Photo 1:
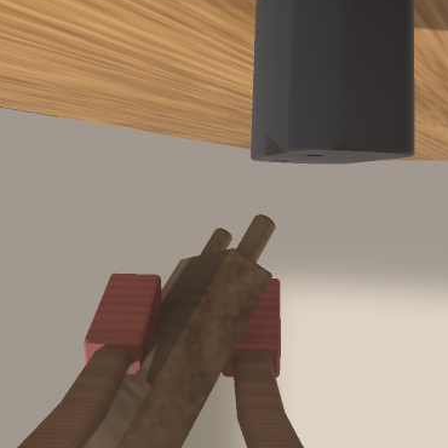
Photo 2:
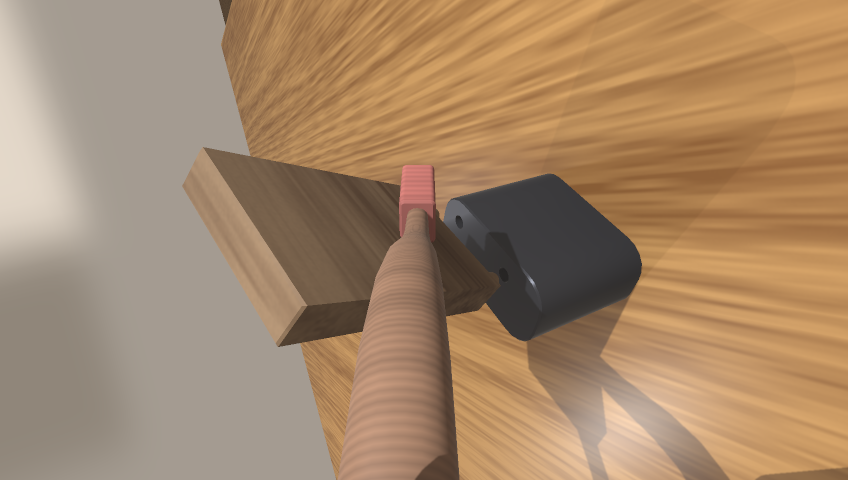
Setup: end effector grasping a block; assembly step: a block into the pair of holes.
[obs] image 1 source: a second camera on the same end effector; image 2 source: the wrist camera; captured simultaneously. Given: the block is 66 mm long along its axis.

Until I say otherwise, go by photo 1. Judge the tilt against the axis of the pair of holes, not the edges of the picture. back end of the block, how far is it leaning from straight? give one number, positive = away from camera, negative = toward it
-21°
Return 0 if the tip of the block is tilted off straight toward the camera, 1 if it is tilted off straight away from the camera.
1
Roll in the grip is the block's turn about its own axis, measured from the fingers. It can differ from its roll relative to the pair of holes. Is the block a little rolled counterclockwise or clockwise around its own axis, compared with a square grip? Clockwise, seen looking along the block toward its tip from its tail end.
clockwise
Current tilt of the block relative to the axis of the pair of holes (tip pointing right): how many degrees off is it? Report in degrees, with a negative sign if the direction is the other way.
27
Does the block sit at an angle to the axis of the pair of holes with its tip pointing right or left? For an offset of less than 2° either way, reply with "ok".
right
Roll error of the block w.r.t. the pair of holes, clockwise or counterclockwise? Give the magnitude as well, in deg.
clockwise, 5°
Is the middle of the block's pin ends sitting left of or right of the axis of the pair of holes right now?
left
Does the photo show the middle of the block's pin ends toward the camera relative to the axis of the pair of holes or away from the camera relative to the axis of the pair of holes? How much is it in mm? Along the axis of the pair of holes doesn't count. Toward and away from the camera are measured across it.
toward, 10.9 mm
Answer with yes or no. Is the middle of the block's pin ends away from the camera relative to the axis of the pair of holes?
no
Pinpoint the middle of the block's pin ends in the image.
(244, 226)
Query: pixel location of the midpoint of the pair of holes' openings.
(296, 158)
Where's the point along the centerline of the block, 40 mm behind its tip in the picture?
(123, 434)
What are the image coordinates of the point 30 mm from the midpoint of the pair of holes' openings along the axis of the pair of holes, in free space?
(293, 304)
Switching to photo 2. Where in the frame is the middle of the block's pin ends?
(462, 246)
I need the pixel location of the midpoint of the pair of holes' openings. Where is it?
(480, 247)
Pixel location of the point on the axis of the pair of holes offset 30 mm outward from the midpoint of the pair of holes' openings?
(388, 276)
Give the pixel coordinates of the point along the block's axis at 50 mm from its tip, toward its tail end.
(315, 241)
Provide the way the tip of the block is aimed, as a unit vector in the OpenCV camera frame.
[0.57, 0.03, 0.82]
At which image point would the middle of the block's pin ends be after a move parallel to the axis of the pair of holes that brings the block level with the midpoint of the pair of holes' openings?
(505, 233)
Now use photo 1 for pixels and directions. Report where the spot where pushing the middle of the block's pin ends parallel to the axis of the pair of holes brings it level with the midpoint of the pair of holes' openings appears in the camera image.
(246, 153)
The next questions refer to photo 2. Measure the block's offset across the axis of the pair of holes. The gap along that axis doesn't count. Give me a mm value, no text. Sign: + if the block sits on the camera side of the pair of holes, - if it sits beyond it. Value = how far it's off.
14.9
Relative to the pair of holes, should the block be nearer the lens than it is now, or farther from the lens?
Farther
